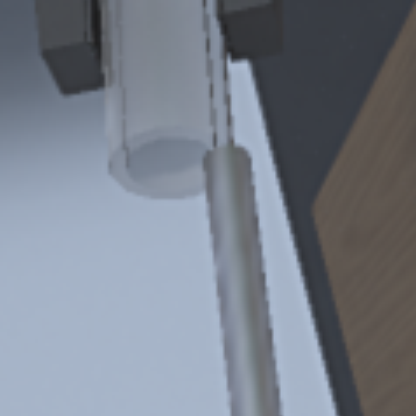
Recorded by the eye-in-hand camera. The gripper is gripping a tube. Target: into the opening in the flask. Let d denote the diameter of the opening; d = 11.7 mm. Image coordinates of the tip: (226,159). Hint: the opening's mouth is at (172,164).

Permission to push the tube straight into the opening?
No. Swing the tube's rear end 3° away from the viewer, pivoting on its tip. Move the tube 6.9 mm to the left. Then slide it straight in.

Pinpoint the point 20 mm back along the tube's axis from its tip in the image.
(243,301)

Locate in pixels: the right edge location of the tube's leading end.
(250,157)

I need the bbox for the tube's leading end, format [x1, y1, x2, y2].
[202, 144, 250, 174]

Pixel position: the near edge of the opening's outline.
(169,137)

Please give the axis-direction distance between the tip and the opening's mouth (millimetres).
0.7

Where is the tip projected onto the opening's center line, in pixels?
(172,169)

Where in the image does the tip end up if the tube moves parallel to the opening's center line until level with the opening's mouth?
(226,154)

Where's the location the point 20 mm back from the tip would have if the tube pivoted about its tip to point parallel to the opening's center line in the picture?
(237,305)
